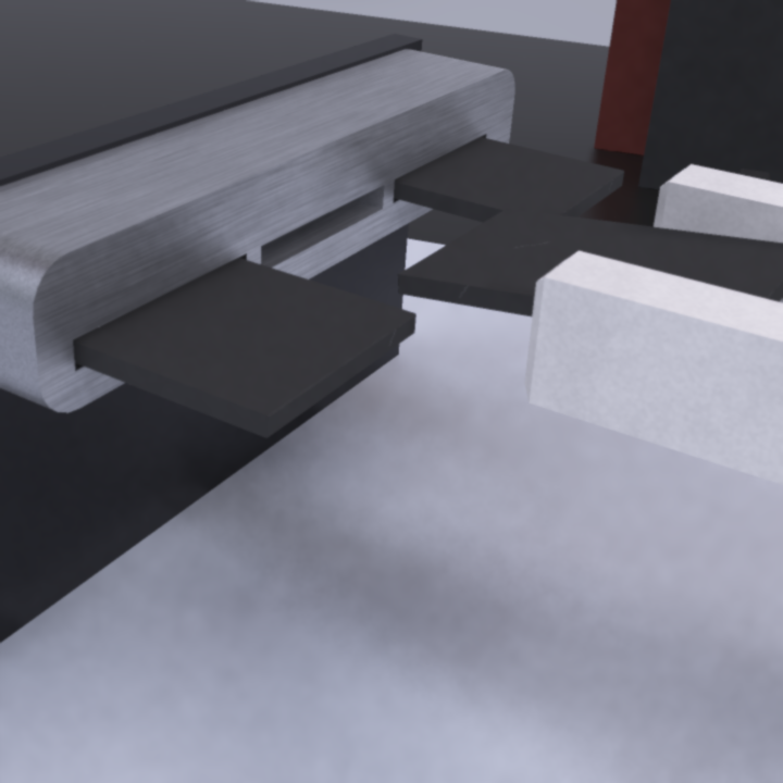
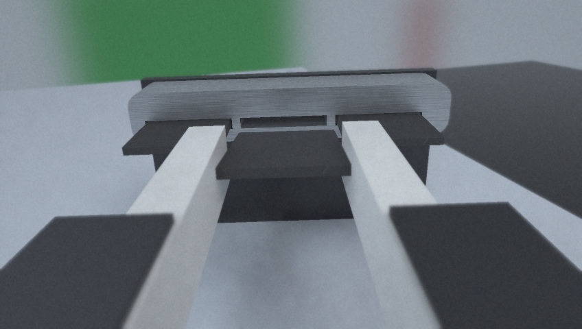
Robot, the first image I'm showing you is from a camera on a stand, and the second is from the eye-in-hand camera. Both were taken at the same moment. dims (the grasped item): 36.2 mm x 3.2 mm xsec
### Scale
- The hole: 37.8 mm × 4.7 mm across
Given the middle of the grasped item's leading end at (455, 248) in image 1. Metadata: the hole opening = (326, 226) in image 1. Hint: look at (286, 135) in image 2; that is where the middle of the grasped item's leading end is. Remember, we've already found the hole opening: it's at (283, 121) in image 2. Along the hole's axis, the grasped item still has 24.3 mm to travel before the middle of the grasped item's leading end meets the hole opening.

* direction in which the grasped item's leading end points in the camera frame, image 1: [-0.85, -0.19, 0.49]
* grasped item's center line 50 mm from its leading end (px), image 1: (763, 293)
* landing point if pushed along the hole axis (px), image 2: (286, 117)
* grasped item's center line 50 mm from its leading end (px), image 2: (283, 170)

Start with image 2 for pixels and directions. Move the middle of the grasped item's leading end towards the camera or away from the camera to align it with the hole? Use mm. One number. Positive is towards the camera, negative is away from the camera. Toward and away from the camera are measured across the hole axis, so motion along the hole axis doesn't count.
-2.1

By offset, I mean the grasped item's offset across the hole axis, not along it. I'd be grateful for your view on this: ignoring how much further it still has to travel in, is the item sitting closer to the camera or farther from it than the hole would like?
closer
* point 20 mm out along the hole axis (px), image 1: (427, 255)
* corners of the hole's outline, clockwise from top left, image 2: (240, 118), (326, 115), (326, 125), (240, 128)

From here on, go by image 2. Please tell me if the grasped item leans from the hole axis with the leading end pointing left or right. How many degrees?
right, 1°
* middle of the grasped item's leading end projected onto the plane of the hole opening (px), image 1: (331, 213)

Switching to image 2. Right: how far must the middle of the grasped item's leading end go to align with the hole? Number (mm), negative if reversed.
-1.2

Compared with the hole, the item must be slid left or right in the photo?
Left
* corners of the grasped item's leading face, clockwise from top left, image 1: (396, 273), (505, 208), (505, 226), (397, 293)

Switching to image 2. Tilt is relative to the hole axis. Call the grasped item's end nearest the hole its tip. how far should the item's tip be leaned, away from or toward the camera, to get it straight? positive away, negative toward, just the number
-8°

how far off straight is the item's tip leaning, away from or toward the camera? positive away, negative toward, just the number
+8°
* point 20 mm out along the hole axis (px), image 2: (283, 136)

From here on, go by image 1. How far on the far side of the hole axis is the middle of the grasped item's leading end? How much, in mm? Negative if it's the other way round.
+0.4
